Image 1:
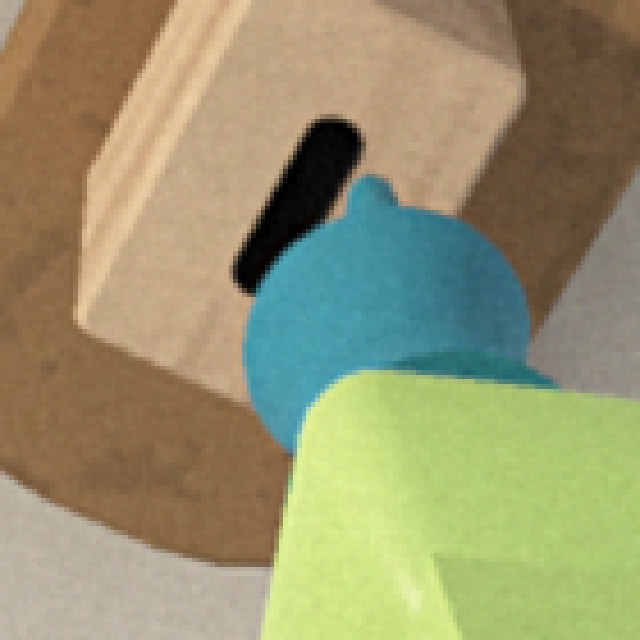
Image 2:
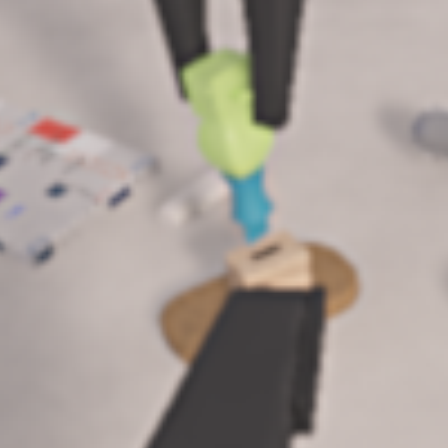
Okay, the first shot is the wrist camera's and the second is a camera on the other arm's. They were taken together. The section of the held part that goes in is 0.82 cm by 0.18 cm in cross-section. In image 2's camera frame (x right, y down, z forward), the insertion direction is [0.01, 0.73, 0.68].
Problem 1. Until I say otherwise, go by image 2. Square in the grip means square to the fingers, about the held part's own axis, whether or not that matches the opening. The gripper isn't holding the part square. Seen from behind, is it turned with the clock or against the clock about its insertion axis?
It's turned with the clock.
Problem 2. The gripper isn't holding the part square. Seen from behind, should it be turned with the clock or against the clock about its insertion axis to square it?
It should be turned against the clock.
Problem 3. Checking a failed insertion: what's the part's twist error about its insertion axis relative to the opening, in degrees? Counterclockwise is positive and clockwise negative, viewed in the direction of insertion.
17°
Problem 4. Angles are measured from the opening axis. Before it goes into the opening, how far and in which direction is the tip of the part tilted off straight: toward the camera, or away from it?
3° toward the camera
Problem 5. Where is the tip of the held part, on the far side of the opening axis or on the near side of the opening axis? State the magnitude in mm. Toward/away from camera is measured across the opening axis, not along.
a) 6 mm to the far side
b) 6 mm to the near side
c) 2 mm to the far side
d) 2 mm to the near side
c
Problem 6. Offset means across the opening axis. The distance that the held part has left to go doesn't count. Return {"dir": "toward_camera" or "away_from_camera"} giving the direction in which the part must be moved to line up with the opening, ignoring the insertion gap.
{"dir": "toward_camera"}
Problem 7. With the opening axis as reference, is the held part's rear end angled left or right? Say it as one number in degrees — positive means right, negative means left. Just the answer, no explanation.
-5
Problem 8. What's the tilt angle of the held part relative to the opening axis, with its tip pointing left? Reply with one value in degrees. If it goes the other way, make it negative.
-5
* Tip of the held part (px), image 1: [355, 262]
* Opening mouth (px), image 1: [297, 209]
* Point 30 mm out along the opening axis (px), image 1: [318, 549]
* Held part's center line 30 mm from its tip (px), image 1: [484, 606]
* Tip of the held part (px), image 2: [259, 237]
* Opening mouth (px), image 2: [266, 252]
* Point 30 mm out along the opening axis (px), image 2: [254, 159]
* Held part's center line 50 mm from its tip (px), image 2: [219, 71]
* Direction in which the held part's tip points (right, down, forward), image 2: [0.11, 0.75, 0.65]
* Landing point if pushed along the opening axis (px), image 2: [260, 248]
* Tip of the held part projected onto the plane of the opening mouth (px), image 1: [351, 226]
